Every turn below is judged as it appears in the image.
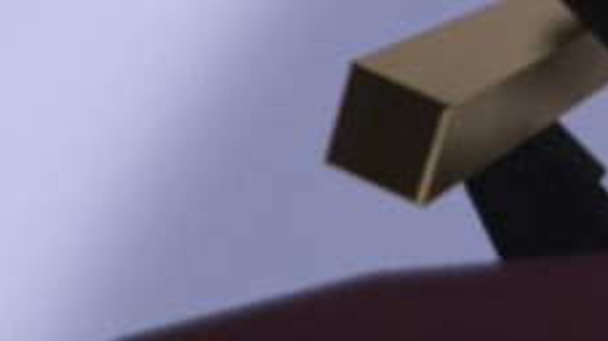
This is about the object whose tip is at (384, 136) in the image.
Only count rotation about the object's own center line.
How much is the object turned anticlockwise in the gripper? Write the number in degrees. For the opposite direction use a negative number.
23
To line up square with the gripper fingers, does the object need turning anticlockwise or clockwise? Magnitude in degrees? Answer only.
23 degrees clockwise
